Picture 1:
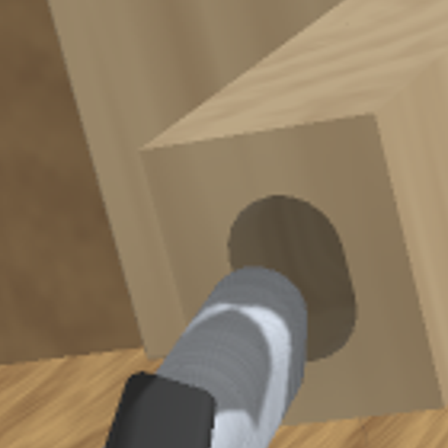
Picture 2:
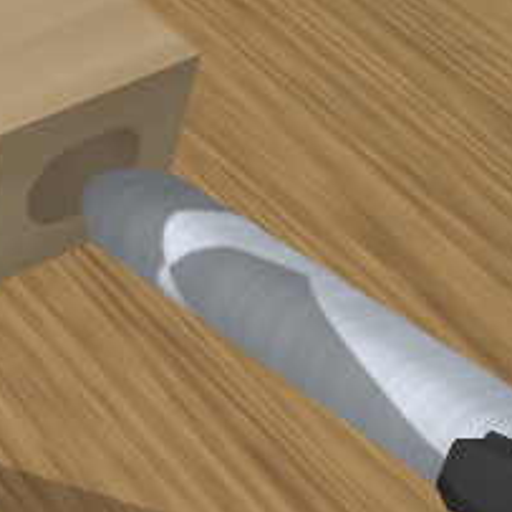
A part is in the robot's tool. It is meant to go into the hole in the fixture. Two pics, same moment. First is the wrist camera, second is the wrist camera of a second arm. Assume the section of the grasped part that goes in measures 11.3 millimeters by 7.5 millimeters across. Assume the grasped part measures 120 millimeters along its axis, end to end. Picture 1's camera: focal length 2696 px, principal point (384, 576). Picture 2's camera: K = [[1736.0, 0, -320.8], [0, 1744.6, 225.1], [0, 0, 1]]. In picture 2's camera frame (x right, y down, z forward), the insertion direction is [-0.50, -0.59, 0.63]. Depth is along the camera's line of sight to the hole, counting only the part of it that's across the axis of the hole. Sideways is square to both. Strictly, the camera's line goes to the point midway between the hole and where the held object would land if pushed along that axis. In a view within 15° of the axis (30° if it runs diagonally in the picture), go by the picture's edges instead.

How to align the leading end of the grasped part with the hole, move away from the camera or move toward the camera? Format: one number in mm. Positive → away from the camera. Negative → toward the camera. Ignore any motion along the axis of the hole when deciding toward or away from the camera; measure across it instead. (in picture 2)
-4.0

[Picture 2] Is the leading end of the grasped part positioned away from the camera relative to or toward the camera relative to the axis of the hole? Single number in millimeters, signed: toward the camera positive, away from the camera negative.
-4.0

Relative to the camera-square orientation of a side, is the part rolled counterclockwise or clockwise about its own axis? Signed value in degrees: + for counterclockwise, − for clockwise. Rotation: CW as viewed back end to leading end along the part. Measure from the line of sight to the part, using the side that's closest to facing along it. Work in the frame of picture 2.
27.3

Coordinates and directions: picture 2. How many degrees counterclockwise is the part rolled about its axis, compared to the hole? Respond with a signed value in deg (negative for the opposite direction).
-17.2

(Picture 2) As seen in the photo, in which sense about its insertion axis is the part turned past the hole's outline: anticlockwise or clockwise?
clockwise

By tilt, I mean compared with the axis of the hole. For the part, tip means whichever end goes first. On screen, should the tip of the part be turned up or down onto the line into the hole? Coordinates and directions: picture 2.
up

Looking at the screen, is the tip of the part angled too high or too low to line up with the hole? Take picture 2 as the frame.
Too low

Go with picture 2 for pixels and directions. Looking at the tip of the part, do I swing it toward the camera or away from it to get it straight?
Toward
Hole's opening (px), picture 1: (292, 279)
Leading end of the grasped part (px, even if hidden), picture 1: (266, 323)
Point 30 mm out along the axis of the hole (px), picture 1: (135, 428)
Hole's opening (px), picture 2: (84, 176)
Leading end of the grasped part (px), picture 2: (108, 191)
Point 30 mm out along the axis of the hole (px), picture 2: (325, 392)
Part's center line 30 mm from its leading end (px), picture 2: (360, 359)
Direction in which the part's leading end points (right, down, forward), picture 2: [-0.49, -0.46, 0.74]
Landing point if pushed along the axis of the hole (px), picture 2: (104, 187)
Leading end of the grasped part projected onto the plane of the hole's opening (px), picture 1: (269, 320)
